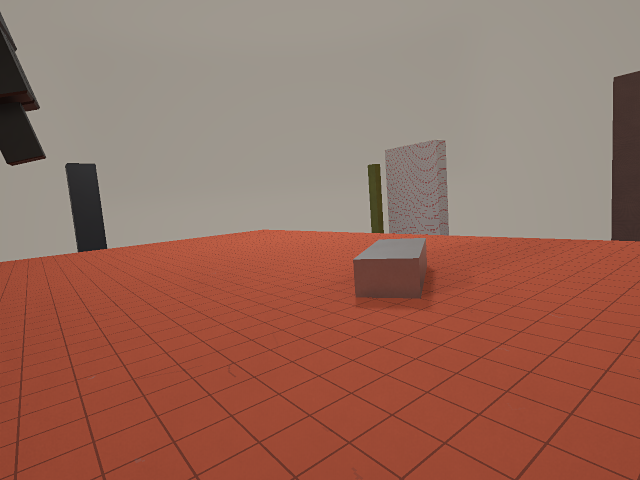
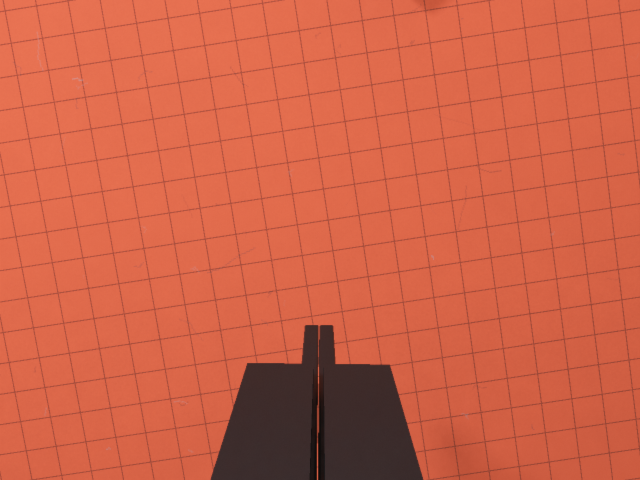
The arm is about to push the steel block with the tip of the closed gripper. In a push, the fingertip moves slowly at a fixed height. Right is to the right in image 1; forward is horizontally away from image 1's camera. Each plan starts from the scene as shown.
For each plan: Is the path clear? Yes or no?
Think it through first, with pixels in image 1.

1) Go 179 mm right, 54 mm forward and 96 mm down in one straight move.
Path of the gripper's tip: (27, 161) to (386, 298)
Height above the table: 91 mm to -5 mm
After 175 mm, a finger hits the steel block at (353, 266).
Answer: No

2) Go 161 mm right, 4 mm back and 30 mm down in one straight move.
Path of the gripper's tip: (27, 161) to (364, 199)
Height above the table: 91 mm to 61 mm
Nothing is in the way.
Answer: Yes

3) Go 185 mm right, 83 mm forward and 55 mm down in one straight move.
Path of the gripper's tip: (27, 161) to (385, 231)
Height above the table: 91 mm to 36 mm
Nothing is in the way.
Answer: Yes

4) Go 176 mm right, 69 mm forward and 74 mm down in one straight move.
Path of the gripper's tip: (27, 161) to (377, 260)
Height above the table: 91 mm to 18 mm
After 187 mm, a finger hits the steel block at (359, 255).
Answer: No

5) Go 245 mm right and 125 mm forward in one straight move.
Path of the gripper's tip: (27, 161) to (445, 155)
Height above the table: 91 mm to 91 mm
Nothing is in the way.
Answer: Yes
